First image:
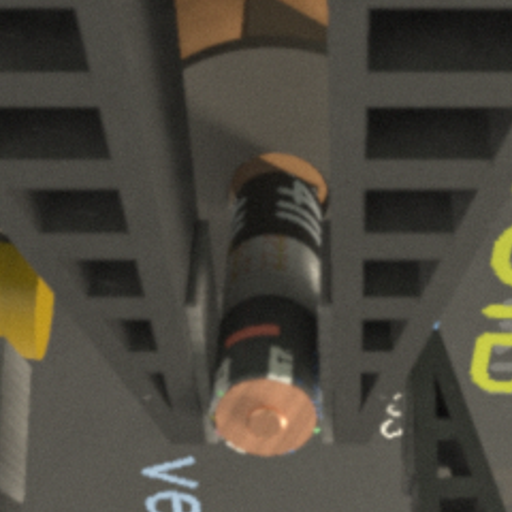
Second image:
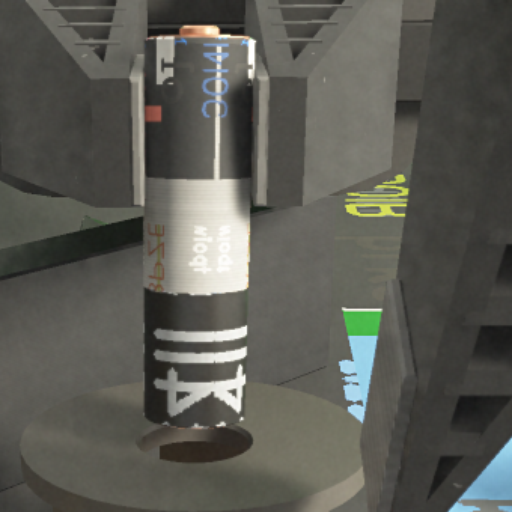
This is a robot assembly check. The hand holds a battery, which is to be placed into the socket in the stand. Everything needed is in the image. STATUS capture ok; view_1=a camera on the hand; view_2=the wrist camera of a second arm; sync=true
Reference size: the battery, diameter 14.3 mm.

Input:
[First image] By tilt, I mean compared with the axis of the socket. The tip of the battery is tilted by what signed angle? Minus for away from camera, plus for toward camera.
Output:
-7.8°
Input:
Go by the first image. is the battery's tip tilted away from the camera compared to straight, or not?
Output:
yes
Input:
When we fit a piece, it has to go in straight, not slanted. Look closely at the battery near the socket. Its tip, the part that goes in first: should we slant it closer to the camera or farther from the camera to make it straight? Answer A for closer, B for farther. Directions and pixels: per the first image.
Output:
A
